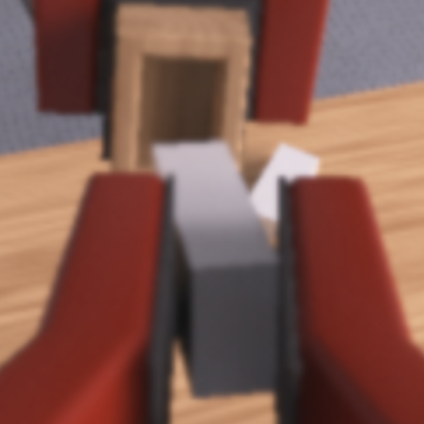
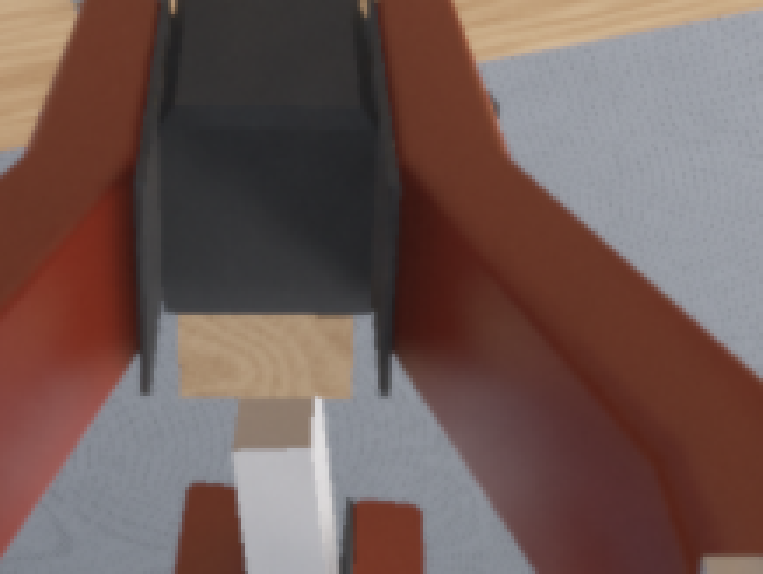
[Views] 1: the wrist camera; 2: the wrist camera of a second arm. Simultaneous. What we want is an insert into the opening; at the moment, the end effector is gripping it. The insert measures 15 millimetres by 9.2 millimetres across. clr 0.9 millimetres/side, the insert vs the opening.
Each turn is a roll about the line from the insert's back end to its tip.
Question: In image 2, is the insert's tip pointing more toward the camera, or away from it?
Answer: toward

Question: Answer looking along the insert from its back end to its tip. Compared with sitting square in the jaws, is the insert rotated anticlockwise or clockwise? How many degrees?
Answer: anticlockwise, 1°
